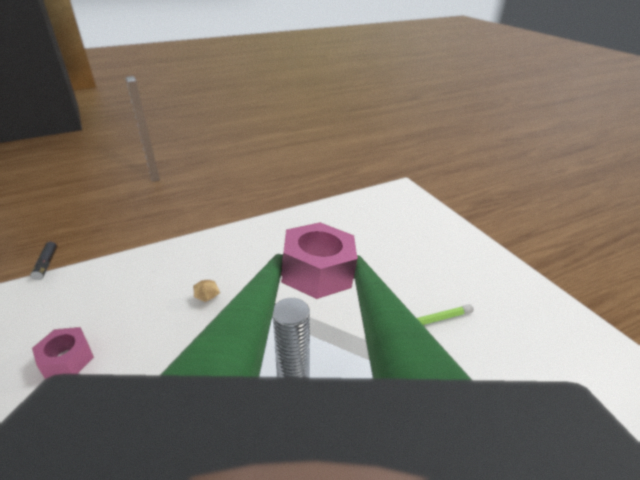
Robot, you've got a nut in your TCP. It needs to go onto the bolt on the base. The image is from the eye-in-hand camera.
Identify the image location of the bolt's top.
[290, 309]
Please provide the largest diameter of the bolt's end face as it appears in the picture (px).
35 px
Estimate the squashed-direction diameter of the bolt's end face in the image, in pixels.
26 px
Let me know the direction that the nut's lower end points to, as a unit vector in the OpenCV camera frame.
[-0.10, 0.83, 0.54]
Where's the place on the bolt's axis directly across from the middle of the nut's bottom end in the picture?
[289, 268]
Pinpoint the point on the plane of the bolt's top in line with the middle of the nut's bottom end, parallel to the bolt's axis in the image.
[315, 314]
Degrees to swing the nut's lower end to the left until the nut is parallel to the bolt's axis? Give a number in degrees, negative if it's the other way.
-5
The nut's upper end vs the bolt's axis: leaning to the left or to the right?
right
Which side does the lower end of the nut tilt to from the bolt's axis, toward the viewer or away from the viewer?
toward
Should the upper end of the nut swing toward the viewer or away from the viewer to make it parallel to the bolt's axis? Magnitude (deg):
toward, 3°
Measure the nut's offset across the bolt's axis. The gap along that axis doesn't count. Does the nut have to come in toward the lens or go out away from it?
out
